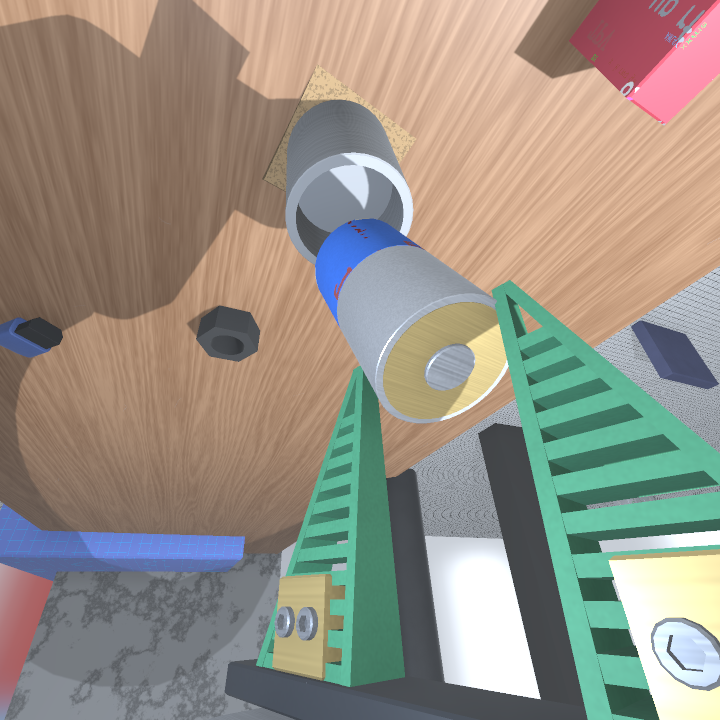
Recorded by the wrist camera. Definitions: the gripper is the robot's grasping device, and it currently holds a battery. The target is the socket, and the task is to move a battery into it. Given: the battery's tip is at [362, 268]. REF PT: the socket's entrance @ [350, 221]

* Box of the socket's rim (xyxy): [296, 165, 403, 265]
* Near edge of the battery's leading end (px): [350, 220]
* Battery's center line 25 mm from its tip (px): [388, 297]
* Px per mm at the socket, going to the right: 3.0
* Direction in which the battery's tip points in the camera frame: [-0.28, -0.54, 0.79]
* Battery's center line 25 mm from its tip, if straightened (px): [371, 318]
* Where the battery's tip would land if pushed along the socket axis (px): [359, 254]

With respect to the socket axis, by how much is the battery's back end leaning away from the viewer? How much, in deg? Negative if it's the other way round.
-13

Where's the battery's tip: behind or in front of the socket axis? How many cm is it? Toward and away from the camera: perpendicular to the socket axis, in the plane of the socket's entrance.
1.32 cm behind

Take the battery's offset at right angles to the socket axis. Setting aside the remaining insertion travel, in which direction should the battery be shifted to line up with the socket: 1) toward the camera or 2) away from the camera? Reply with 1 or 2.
1

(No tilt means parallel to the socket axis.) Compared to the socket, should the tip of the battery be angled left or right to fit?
Right.

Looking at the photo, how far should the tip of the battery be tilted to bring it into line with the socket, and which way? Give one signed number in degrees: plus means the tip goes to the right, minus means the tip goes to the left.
13°
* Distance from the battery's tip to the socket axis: 1.32 cm
